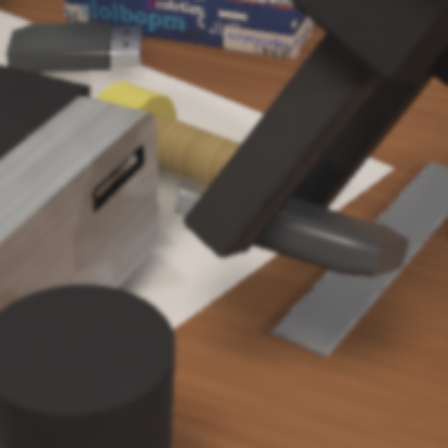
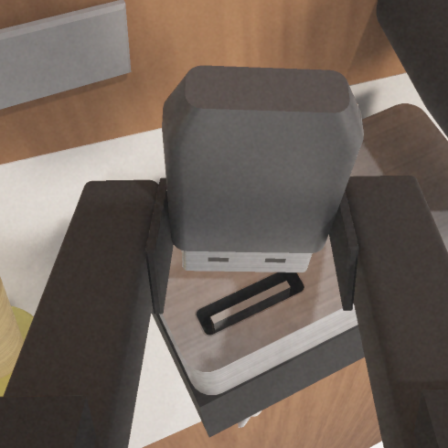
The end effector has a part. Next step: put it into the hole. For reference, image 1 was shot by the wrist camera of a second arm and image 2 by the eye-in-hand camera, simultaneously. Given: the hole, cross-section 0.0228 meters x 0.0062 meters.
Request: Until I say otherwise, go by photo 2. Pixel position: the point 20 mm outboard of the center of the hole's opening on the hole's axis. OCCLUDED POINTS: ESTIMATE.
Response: [250, 258]
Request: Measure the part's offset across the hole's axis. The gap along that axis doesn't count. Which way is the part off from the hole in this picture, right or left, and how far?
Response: Left, 1.0 mm
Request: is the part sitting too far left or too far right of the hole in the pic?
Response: too far left
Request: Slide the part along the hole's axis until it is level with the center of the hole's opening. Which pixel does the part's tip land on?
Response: [246, 300]
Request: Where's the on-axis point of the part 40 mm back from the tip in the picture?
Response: [264, 116]
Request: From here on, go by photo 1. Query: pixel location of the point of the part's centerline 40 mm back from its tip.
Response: [368, 250]
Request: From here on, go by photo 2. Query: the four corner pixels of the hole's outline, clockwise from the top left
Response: [194, 311], [292, 265], [306, 289], [206, 337]
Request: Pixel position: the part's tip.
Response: [245, 258]
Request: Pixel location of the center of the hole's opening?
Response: [250, 300]
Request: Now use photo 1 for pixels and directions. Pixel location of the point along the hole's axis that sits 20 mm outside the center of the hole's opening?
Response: [198, 199]
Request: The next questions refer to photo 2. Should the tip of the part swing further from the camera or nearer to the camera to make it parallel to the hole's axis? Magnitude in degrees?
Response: Further, 0.4°
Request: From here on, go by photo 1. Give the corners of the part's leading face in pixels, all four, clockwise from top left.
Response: [178, 189], [226, 184], [221, 207], [172, 214]
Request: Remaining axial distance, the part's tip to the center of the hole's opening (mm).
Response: 20.0 mm
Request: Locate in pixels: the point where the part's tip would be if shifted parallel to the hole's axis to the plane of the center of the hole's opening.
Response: [121, 176]
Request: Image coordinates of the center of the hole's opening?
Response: [119, 177]
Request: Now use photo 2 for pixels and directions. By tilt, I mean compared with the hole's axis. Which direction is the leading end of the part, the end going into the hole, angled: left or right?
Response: left
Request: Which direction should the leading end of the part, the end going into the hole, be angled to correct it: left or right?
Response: right
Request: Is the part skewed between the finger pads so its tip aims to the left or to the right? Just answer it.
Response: Left
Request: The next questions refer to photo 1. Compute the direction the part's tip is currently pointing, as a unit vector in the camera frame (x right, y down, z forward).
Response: [-0.84, -0.27, 0.47]
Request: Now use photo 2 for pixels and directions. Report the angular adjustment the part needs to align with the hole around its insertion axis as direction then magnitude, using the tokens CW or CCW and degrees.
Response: CCW 26.1
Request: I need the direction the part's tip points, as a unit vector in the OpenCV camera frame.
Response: [-0.07, 0.48, 0.88]
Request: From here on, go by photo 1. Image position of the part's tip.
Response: [200, 198]
